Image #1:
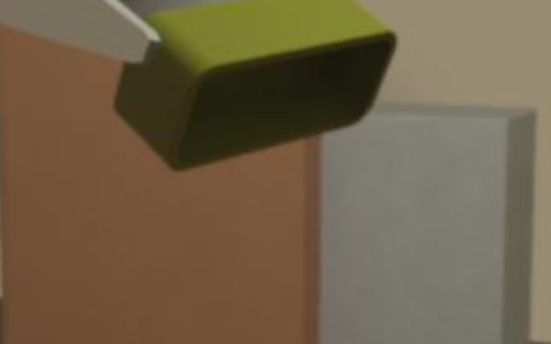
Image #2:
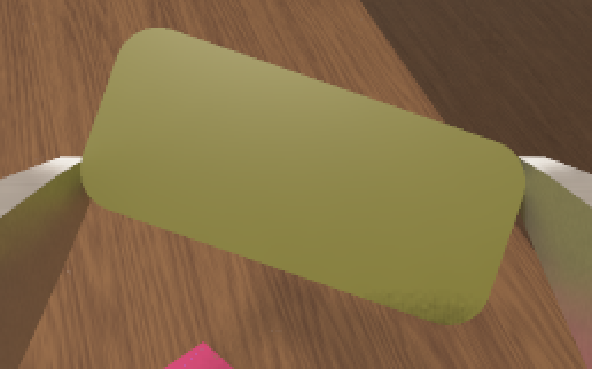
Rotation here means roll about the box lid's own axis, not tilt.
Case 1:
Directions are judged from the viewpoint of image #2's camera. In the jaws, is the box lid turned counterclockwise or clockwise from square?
Clockwise
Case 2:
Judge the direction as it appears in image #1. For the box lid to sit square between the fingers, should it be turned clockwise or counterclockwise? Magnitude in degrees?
Clockwise, 19 degrees
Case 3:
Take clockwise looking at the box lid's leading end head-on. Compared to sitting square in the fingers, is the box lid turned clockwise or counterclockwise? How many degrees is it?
Counterclockwise, 19 degrees
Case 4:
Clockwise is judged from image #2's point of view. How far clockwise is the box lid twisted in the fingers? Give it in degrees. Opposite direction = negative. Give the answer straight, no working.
19
